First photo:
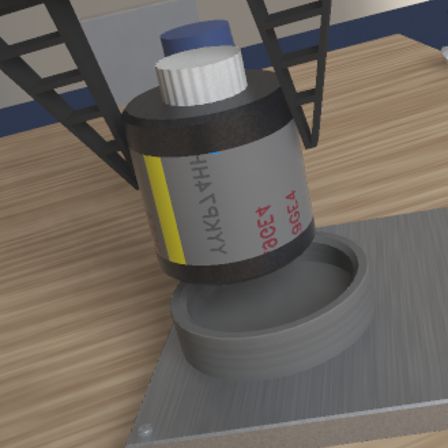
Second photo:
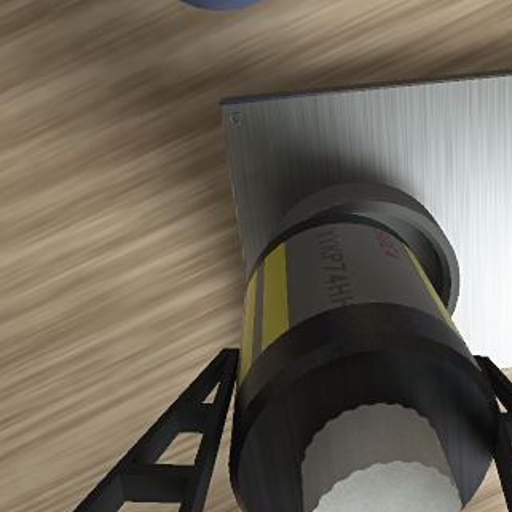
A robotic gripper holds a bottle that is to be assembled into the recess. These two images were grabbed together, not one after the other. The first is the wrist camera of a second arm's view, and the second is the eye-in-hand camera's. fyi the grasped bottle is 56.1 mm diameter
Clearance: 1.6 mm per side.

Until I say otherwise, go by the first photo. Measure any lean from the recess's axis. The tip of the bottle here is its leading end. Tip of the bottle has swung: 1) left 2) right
1
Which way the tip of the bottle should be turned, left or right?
It should be turned to the right.
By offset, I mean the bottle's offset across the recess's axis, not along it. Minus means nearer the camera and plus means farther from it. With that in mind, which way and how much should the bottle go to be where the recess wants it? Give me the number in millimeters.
-10.9 mm
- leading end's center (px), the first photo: [238, 247]
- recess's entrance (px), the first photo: [269, 278]
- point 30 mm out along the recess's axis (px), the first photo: [250, 201]
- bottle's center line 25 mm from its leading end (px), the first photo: [225, 182]
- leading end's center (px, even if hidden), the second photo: [334, 292]
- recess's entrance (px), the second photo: [362, 294]
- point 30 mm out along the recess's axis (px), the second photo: [378, 357]
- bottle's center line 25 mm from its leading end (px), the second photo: [346, 346]
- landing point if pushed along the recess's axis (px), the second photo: [331, 275]
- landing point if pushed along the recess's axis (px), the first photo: [244, 270]
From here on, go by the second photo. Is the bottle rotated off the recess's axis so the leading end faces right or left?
left
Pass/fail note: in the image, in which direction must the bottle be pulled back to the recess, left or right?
Right
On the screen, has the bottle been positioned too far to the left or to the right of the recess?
It has been positioned too far to the left.
